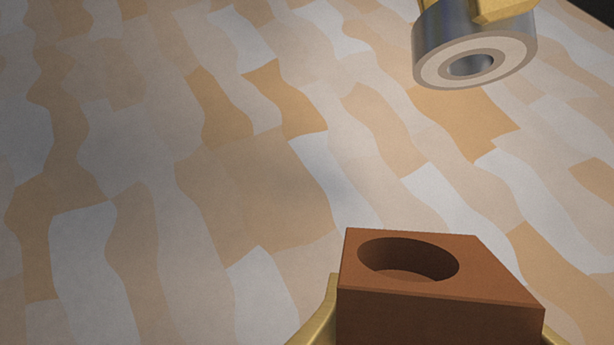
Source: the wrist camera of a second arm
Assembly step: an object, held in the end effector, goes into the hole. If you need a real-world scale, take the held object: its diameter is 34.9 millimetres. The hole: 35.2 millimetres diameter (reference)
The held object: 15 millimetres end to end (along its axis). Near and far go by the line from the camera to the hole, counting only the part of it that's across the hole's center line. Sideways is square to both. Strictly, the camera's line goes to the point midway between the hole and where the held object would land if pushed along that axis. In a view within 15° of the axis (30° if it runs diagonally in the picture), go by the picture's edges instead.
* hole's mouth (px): (405, 256)
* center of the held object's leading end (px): (469, 65)
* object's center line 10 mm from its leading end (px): (467, 38)
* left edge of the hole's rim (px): (358, 247)
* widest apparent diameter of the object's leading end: 128 px
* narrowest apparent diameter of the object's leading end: 52 px
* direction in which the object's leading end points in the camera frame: [-0.02, 0.98, -0.19]
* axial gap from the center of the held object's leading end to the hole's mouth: 66 mm
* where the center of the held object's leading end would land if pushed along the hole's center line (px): (452, 256)

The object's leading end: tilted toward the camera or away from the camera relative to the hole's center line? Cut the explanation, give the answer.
toward

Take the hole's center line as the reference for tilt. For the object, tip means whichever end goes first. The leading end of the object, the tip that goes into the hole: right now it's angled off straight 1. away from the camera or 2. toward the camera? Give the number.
2

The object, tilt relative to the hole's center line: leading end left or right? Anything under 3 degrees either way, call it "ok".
right

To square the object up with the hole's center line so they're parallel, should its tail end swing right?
yes
